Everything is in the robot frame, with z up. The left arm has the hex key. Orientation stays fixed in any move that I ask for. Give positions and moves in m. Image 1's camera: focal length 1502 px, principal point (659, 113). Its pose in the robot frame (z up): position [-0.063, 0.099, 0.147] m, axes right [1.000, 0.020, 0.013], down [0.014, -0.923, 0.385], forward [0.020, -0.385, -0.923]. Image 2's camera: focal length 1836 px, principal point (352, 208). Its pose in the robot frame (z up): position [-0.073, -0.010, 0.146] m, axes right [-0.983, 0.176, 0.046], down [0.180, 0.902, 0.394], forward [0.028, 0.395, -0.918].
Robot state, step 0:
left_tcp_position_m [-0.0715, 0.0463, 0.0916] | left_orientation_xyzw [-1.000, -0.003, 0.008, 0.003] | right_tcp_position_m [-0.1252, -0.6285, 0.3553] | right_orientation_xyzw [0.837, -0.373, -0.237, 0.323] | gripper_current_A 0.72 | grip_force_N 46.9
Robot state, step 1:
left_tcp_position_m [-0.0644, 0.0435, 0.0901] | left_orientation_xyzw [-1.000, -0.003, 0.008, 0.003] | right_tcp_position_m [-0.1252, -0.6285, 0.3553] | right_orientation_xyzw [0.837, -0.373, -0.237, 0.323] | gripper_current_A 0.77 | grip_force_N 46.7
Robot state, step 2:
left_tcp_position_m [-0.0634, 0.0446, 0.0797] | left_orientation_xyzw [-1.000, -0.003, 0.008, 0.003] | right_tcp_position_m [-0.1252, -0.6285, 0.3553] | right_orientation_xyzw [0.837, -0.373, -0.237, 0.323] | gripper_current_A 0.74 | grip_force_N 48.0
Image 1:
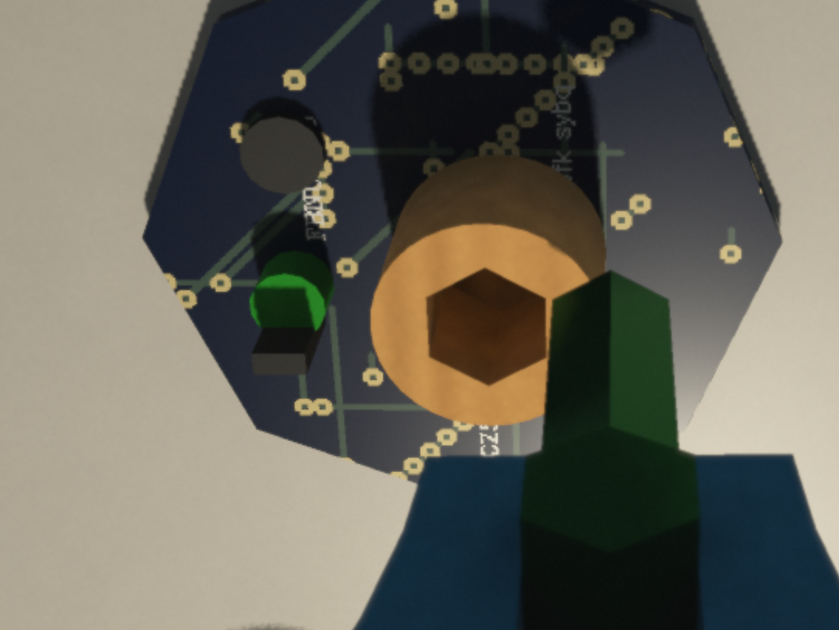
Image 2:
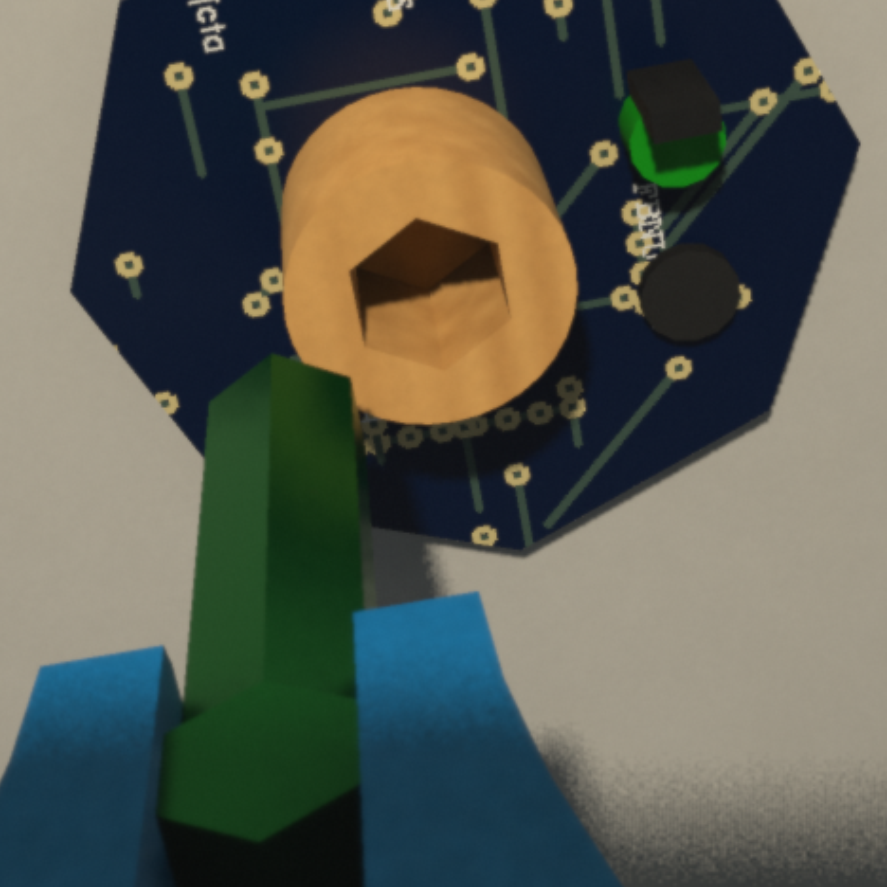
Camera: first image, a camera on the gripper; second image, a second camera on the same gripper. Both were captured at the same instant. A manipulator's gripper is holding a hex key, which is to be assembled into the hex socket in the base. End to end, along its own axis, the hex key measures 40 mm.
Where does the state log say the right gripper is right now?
[-0.1252, -0.6285, 0.3553]
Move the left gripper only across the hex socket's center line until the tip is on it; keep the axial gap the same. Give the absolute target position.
[-0.0730, 0.0409, 0.0797]
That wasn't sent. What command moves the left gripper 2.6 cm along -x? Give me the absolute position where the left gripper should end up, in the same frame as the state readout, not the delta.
[-0.0894, 0.0446, 0.0797]
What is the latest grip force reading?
48.0 N
